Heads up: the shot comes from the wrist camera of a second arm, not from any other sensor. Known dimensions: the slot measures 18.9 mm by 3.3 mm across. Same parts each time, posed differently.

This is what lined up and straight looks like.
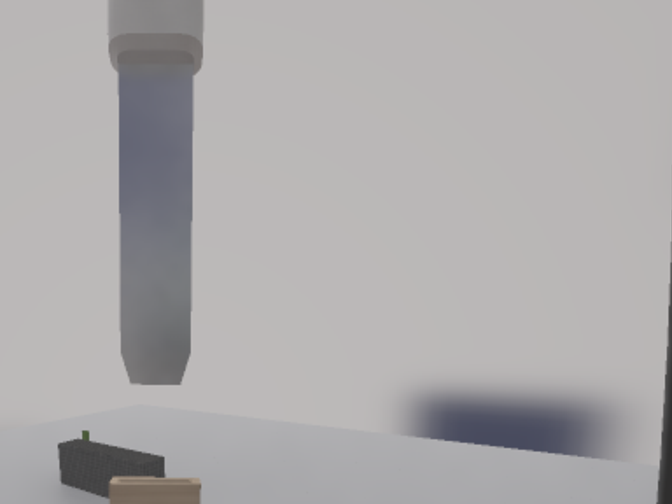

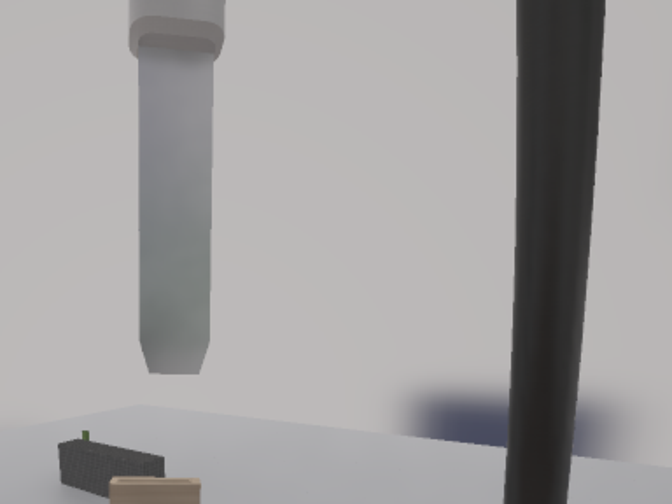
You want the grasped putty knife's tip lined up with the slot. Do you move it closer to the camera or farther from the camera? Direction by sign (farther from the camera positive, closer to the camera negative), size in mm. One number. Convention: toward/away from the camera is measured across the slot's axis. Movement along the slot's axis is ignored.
1
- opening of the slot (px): (155, 480)

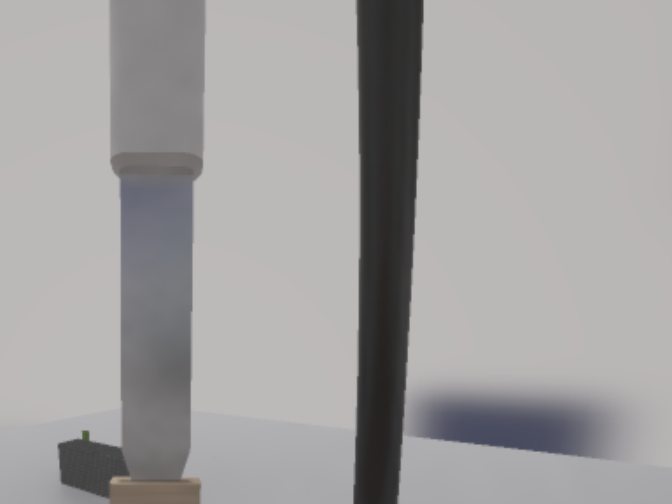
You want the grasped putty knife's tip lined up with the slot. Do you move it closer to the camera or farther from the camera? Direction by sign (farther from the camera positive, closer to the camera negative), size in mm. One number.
0
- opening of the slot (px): (155, 480)

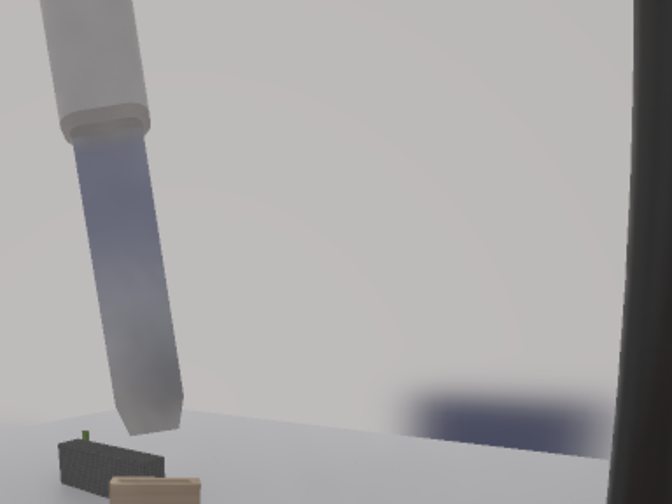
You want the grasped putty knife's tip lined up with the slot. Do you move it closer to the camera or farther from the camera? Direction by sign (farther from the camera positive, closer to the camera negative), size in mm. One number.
0
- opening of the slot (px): (155, 480)

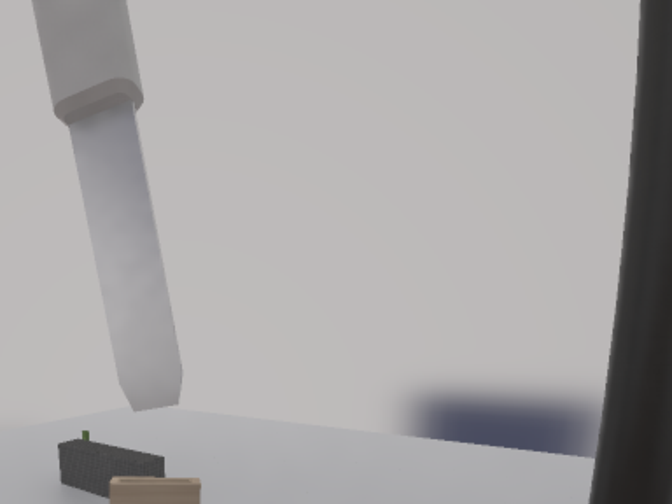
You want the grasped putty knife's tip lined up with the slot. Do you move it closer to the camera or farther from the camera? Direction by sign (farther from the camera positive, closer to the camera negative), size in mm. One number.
-5
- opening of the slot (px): (155, 480)

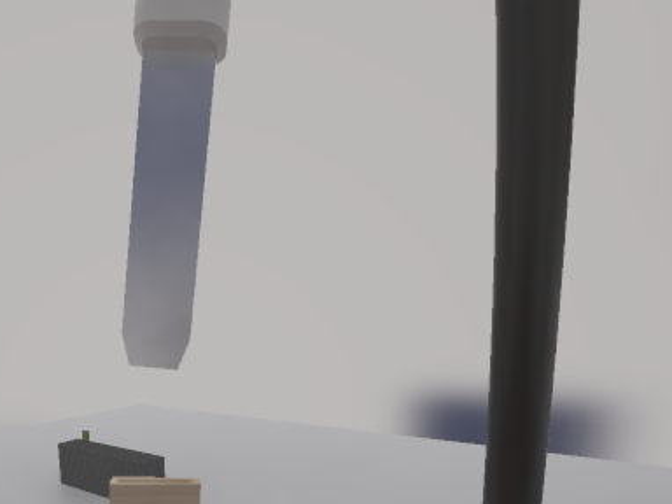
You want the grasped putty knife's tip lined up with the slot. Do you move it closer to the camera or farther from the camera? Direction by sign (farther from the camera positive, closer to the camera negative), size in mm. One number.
-2
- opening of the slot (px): (155, 480)

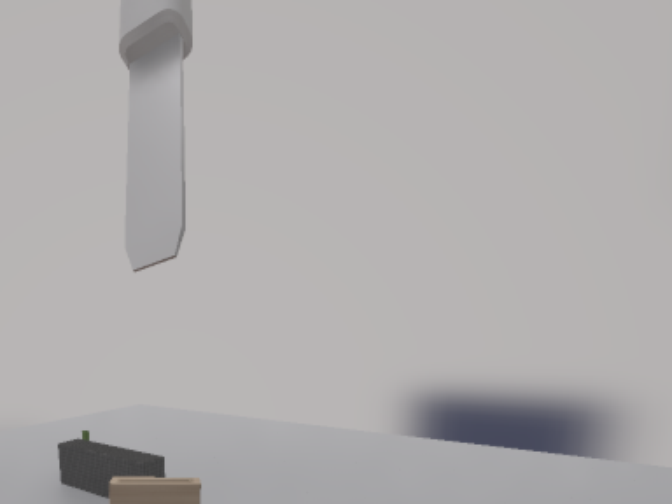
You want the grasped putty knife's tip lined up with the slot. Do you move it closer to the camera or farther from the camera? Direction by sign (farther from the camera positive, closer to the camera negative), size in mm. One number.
-5
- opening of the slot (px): (155, 480)

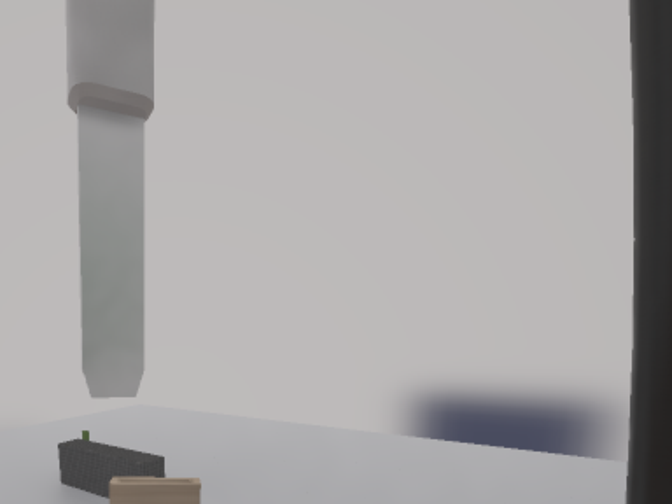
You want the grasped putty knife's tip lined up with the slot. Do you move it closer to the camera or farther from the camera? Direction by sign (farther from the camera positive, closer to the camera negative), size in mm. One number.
-13
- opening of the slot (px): (155, 480)
